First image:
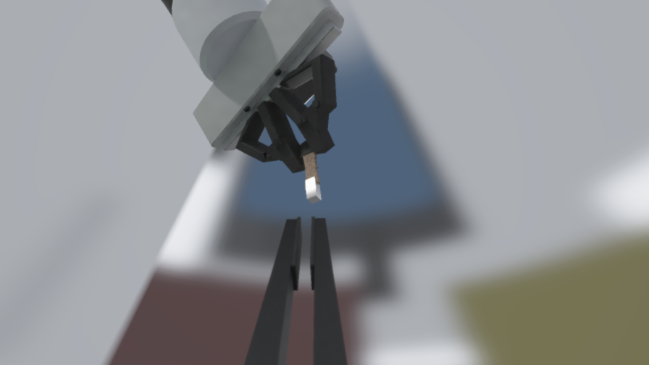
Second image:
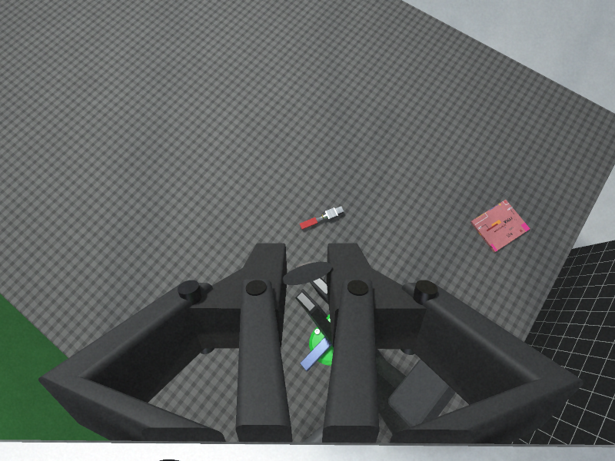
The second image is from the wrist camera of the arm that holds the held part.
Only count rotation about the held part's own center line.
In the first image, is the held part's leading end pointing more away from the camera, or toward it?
toward

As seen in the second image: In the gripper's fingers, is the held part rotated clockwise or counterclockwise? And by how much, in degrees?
counterclockwise, 17°

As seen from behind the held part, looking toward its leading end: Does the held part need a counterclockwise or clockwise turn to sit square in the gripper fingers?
clockwise

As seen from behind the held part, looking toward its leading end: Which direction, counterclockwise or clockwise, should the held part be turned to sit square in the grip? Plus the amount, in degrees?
clockwise, 17°

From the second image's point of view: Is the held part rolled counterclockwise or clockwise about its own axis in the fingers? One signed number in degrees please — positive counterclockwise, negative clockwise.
17
